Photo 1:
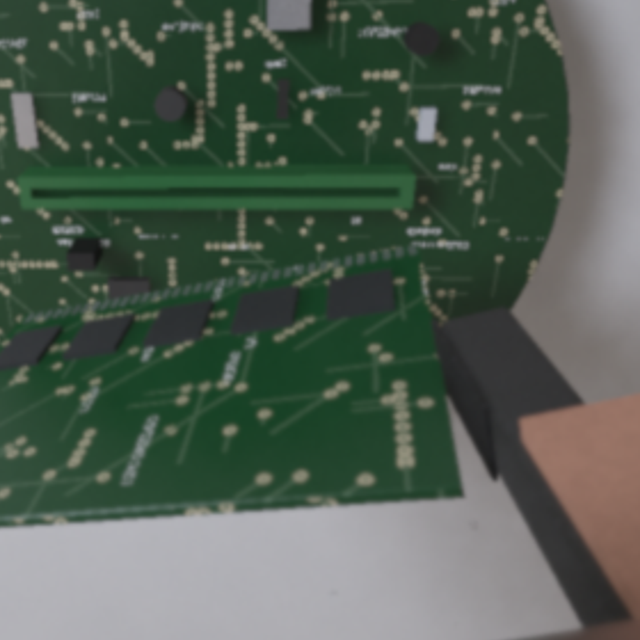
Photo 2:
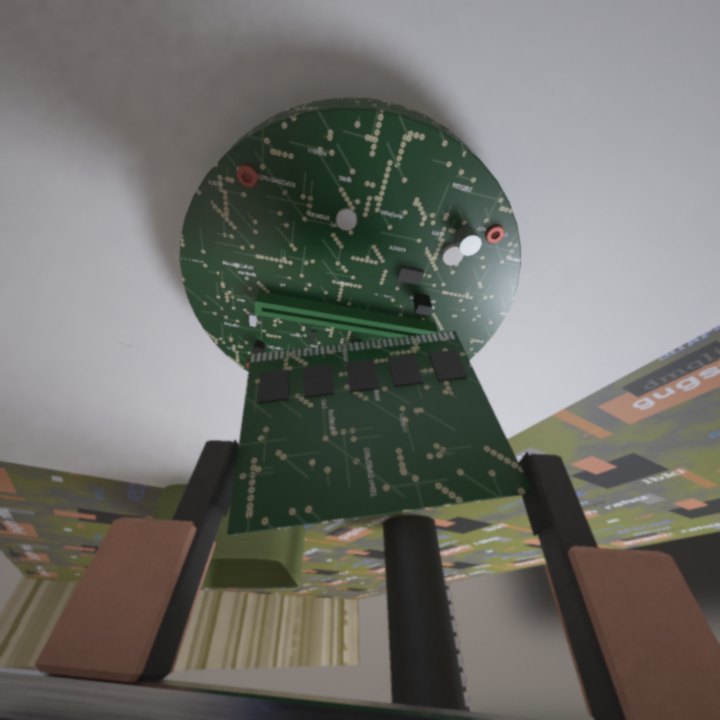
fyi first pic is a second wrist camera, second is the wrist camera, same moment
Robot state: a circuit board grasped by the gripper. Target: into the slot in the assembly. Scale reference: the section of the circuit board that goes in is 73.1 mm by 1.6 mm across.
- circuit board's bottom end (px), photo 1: [204, 286]
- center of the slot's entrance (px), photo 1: [209, 192]
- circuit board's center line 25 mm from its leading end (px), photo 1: [171, 360]
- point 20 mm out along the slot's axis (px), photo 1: [202, 230]
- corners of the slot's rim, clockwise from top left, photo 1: [35, 188], [395, 187], [394, 197], [36, 198]
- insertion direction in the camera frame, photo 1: [0.12, -0.44, 0.89]
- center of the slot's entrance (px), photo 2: [349, 324]
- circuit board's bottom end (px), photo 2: [354, 343]
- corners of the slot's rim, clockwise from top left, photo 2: [263, 307], [429, 335], [427, 338], [263, 311]
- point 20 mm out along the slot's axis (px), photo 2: [349, 358]
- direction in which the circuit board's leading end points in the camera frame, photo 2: [-0.12, -0.75, 0.65]
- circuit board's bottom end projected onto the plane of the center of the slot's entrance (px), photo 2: [354, 305]
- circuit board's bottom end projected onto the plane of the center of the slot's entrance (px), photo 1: [212, 238]

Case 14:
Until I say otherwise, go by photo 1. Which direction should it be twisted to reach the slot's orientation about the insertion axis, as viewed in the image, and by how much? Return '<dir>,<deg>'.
clockwise,15

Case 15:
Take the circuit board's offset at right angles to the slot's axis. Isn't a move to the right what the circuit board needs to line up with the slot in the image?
No

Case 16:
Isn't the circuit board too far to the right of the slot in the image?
Yes

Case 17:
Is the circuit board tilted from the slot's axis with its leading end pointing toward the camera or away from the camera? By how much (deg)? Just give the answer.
1 deg toward

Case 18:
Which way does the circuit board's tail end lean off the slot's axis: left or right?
left

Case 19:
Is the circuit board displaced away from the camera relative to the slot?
Yes

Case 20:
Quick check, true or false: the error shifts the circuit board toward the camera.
False

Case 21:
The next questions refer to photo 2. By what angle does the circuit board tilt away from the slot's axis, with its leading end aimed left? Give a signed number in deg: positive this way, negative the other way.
7

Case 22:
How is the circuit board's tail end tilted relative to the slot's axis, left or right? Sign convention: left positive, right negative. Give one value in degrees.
-7

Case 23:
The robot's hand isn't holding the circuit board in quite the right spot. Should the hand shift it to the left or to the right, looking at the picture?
It should shift it to the left.
